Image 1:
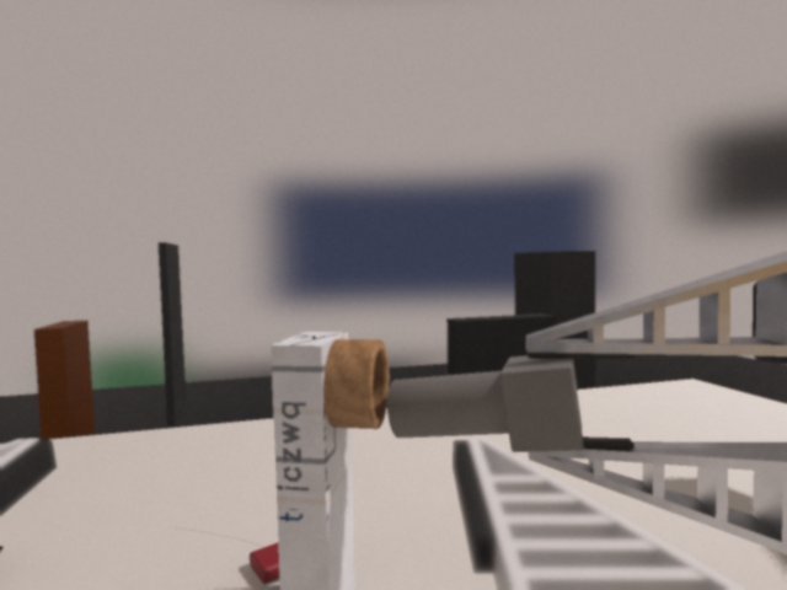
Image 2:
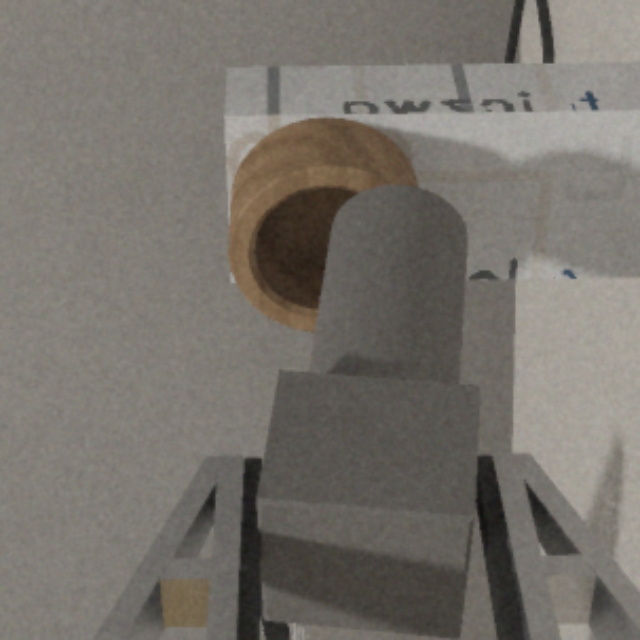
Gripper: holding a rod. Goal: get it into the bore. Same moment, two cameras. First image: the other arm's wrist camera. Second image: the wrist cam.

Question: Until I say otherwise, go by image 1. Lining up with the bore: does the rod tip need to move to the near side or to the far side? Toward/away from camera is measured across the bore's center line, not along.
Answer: near side
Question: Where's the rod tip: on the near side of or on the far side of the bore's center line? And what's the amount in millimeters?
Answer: 8.1 mm to the far side
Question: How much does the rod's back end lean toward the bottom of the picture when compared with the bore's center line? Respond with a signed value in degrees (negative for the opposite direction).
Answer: -5
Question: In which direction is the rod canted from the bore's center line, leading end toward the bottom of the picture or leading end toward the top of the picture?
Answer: down
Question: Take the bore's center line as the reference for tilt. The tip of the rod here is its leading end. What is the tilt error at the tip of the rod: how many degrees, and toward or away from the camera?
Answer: 11° away from the camera
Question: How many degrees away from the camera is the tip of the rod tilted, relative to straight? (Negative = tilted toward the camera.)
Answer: 11°
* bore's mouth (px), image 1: (380, 383)
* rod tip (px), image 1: (397, 408)
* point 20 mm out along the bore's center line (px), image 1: (440, 385)
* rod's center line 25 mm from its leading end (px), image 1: (468, 404)
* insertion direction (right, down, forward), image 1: [-0.98, 0.01, 0.18]
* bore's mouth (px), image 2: (328, 254)
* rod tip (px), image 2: (399, 238)
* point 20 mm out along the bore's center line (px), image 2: (332, 333)
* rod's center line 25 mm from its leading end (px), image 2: (385, 363)
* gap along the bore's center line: 4.6 mm
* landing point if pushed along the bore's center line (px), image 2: (396, 221)
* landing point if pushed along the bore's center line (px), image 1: (384, 408)
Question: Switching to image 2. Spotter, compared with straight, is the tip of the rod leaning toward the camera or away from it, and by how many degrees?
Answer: Toward the camera, 8°
